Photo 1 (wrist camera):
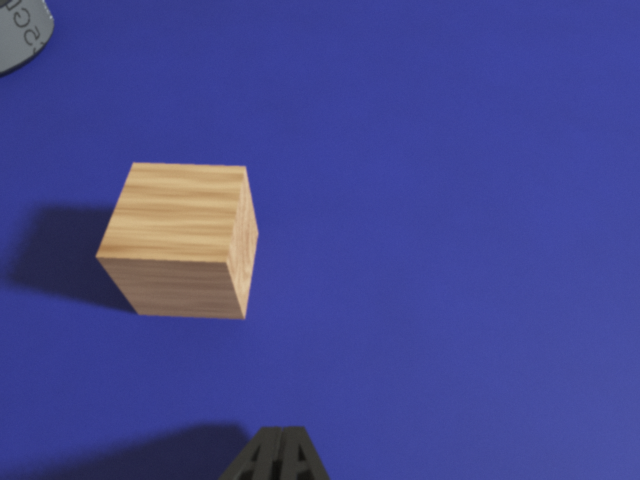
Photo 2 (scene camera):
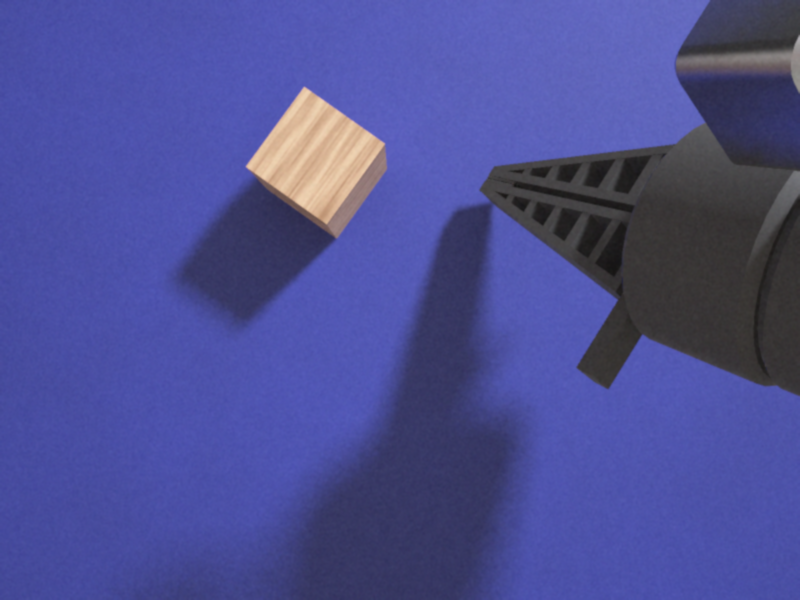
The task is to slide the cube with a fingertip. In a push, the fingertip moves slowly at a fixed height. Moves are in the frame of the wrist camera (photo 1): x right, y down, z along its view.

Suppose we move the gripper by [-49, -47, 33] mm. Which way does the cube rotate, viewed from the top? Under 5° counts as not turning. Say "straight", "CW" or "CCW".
CW
